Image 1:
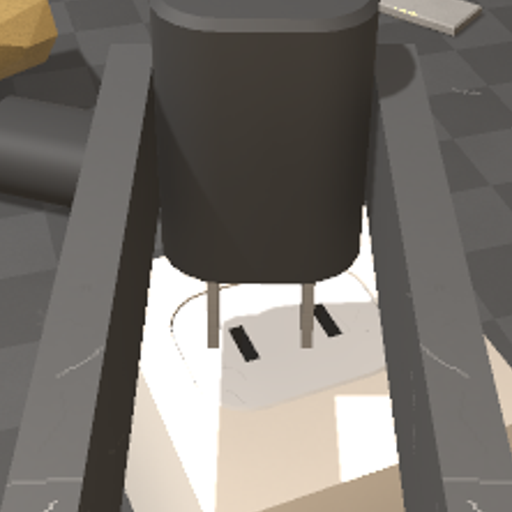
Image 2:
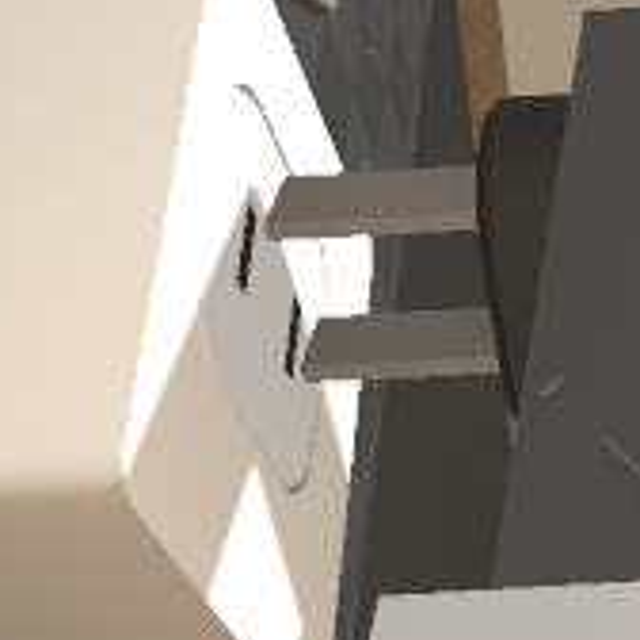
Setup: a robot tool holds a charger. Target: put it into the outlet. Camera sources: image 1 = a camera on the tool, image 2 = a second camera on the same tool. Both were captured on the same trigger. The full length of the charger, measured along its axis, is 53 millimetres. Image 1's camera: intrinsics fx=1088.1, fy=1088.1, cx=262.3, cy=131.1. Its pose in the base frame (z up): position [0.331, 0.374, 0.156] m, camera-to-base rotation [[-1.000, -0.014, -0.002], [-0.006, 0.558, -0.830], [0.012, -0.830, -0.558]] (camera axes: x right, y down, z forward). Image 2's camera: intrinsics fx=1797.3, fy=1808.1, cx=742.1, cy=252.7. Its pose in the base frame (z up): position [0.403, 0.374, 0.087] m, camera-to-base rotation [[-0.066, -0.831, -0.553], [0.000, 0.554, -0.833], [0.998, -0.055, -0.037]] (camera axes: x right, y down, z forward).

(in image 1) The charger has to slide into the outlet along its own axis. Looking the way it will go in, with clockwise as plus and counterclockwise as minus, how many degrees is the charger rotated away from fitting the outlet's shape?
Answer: +23°
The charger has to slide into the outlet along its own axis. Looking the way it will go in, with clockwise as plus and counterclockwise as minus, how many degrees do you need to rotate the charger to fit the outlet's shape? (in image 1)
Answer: -23°
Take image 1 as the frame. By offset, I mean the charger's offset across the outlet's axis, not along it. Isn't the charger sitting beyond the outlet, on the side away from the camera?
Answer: No
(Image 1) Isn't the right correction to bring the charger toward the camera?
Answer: No
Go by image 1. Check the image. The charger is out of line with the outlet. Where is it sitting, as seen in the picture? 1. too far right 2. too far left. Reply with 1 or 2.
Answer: 2
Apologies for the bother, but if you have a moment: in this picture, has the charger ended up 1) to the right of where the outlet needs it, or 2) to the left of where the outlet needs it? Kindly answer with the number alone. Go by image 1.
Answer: 2
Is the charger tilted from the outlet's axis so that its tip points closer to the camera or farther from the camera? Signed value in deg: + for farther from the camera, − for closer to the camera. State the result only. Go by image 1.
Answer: 0
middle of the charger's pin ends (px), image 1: [260, 333]
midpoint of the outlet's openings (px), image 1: [285, 331]
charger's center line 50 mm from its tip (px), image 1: [264, 12]
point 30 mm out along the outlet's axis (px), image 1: [290, 160]
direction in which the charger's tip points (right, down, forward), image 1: [-0.01, 0.83, 0.56]
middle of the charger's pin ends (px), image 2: [291, 281]
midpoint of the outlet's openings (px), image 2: [270, 294]
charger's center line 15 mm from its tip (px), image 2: [492, 269]
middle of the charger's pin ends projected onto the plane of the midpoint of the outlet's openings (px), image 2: [249, 283]
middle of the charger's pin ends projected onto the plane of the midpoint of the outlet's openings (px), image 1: [259, 349]
